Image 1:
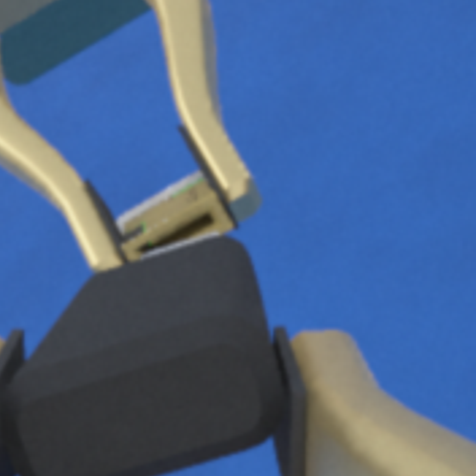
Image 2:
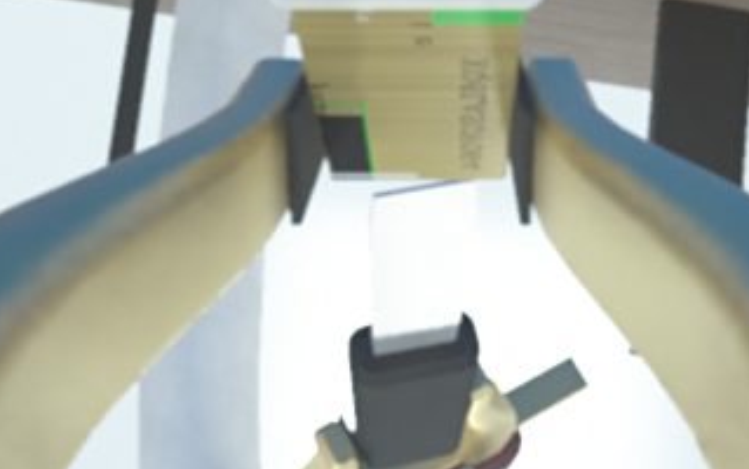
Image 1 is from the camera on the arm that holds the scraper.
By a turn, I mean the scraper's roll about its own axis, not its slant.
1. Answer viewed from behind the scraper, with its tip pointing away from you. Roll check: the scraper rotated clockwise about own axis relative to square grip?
No
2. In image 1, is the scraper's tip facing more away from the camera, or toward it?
Away
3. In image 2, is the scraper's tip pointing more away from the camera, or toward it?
Toward
